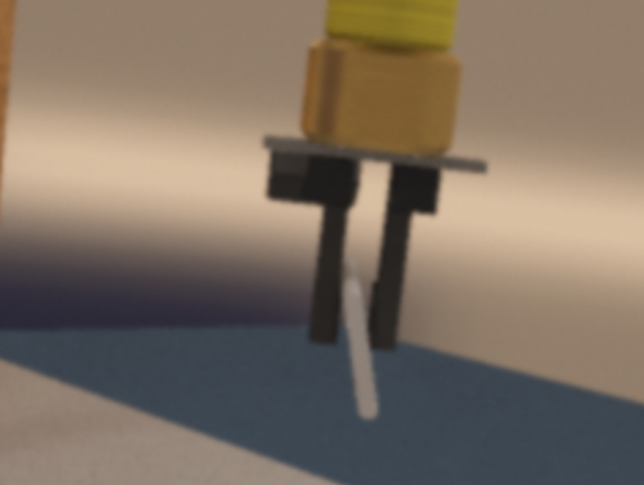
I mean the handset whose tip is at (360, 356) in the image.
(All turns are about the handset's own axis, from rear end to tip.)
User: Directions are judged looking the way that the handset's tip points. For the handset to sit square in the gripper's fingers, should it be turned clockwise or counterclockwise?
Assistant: counterclockwise
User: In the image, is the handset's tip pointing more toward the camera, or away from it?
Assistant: toward
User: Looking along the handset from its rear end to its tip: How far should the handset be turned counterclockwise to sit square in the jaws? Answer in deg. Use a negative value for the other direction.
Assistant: 14.6
